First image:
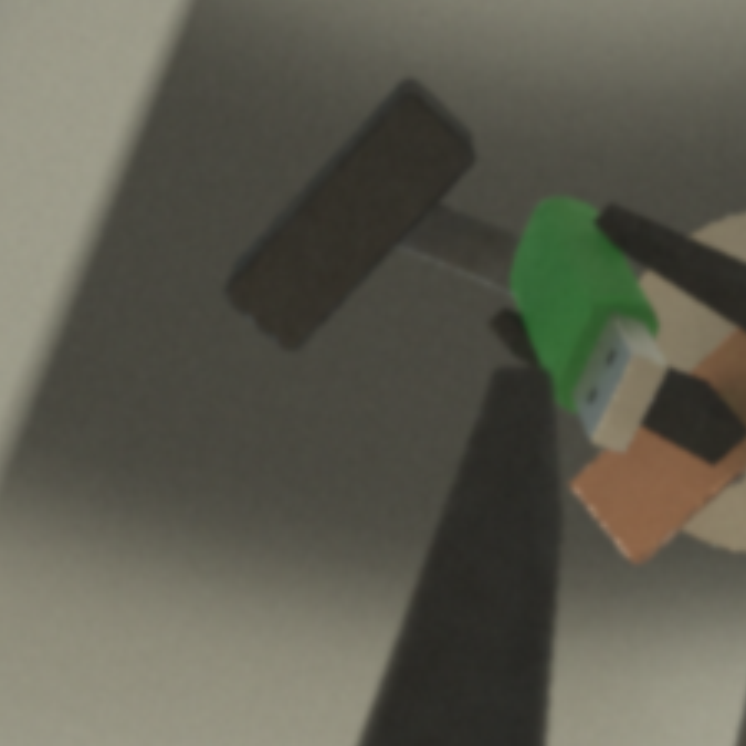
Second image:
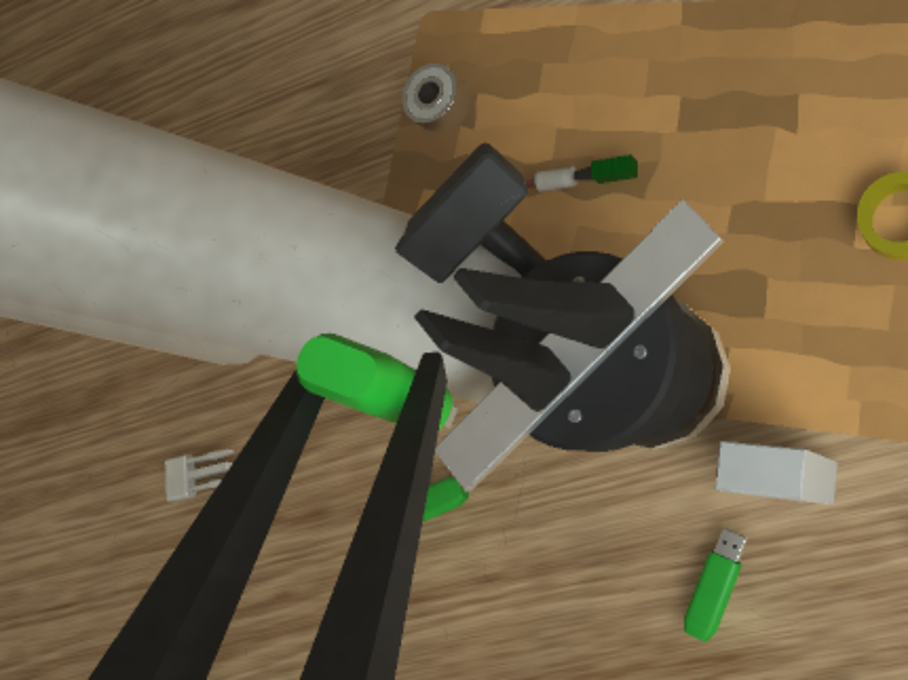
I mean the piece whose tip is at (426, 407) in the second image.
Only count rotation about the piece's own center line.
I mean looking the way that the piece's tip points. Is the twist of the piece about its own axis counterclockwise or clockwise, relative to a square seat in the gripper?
Clockwise
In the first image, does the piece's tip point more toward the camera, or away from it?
Toward
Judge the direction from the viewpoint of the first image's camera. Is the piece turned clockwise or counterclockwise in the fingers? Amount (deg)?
Counterclockwise, 22°
